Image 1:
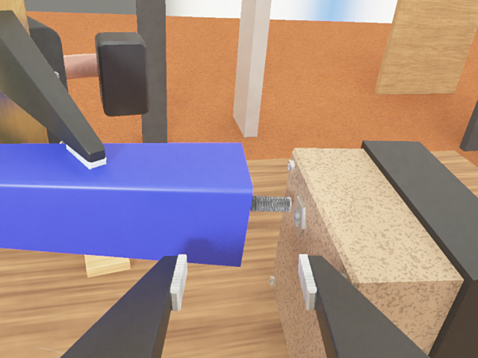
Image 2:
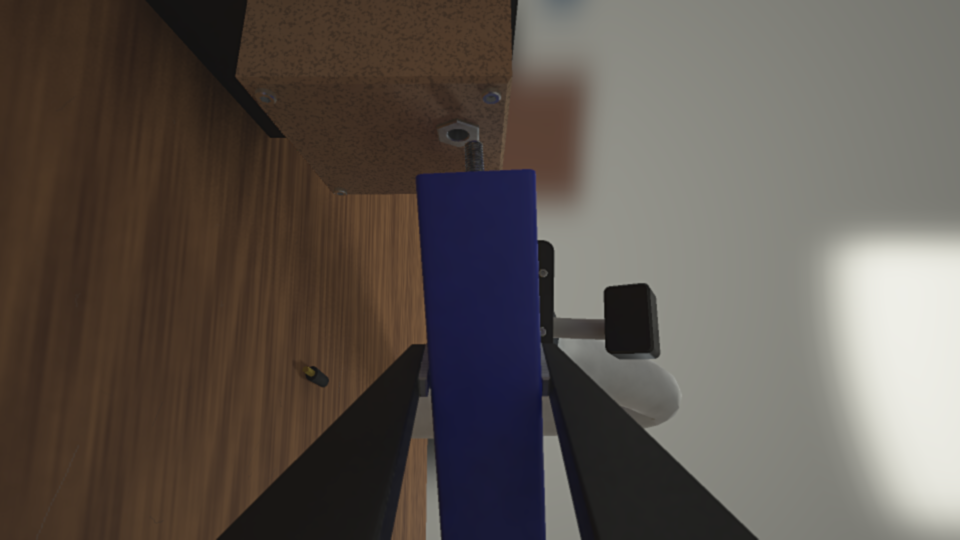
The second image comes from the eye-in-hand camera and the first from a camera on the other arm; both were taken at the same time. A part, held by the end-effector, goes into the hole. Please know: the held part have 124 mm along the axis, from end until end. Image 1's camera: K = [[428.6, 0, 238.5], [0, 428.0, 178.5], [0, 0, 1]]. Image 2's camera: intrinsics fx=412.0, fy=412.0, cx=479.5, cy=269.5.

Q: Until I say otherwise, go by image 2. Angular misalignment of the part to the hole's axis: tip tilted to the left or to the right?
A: left
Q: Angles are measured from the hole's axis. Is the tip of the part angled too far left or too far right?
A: Too far left
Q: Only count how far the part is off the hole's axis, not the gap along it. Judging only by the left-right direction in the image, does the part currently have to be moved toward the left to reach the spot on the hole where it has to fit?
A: Yes
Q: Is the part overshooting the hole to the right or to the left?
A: right
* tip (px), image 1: (289, 204)
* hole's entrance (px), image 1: (297, 216)
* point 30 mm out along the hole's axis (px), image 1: (215, 216)
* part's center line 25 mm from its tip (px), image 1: (220, 202)
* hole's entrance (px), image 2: (458, 135)
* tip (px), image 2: (473, 144)
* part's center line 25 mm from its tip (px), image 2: (477, 218)
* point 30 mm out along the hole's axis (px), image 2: (457, 223)
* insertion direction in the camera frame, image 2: [0.00, -0.97, 0.24]
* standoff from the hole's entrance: 3.5 mm
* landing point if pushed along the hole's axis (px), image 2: (473, 134)
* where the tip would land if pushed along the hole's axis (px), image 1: (298, 204)
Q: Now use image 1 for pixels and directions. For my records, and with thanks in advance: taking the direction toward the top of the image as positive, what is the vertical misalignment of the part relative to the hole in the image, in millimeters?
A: +4.2 mm
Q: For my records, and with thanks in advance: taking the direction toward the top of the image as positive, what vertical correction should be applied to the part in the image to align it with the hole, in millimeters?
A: -4.2 mm
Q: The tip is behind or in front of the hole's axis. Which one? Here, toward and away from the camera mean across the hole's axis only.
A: in front
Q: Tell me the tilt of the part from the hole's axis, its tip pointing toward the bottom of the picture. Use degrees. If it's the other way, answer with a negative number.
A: 2
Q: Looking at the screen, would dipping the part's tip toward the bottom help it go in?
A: No
